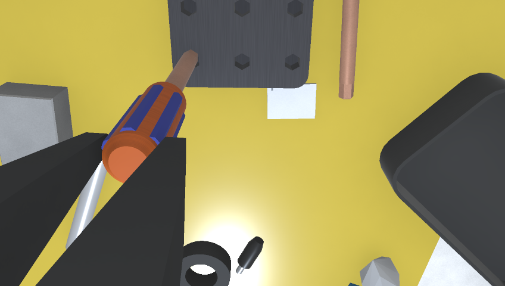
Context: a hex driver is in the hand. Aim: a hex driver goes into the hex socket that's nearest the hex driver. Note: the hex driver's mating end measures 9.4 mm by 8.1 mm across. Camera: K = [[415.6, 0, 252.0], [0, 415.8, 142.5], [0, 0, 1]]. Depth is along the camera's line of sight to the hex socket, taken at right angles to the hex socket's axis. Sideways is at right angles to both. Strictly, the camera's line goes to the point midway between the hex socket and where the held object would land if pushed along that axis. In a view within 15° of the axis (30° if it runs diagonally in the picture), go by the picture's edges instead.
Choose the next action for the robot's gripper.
Roll the hex driver 3 deg anticlockwise, as seen from its back end. Shift the hex driver 1.5 mm to the right and 2.4 mm further from the camera. Then guide it straight in.
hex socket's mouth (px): (191, 61)
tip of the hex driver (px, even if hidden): (190, 56)
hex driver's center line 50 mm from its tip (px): (176, 82)
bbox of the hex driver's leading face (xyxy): [185, 50, 196, 63]
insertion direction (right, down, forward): [0.01, -0.43, 0.90]
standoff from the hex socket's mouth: 1.2 mm
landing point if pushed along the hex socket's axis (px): (191, 56)
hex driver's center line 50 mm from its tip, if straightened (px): (176, 82)
